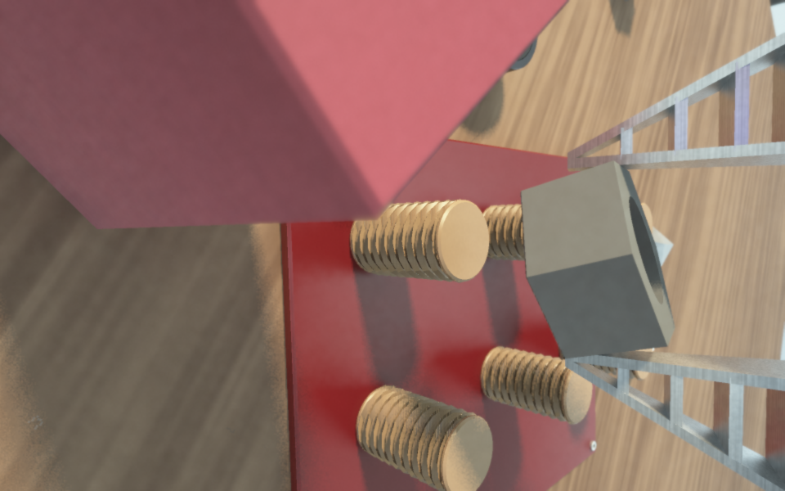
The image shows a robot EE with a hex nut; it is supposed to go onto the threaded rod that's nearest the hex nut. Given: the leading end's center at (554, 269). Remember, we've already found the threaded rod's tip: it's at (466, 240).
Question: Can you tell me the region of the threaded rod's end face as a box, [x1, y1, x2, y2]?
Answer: [440, 202, 488, 279]
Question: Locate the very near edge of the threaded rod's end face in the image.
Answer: (440, 239)
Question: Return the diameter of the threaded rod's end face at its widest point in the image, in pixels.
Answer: 77 px
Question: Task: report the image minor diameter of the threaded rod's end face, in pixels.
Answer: 48 px
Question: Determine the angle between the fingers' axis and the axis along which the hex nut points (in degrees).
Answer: 18°
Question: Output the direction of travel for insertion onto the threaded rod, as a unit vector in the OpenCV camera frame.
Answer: [-0.68, -0.02, 0.73]
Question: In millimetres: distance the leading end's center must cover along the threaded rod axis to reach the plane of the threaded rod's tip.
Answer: 21.8 mm
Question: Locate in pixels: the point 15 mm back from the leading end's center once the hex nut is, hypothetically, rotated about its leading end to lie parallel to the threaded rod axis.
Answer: (632, 274)
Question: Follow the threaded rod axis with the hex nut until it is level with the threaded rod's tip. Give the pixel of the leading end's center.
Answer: (468, 264)
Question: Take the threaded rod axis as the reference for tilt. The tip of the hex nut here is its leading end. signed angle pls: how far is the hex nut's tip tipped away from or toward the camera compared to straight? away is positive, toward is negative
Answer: -12°
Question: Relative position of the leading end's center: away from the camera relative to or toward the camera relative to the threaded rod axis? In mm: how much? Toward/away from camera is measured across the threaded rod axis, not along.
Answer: Away, 1.3 mm
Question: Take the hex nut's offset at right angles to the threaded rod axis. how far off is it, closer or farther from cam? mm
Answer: farther, 1.3 mm
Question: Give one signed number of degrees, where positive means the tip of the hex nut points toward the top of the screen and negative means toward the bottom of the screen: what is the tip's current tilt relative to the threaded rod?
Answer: -16
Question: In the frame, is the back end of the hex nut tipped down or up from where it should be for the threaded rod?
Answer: up
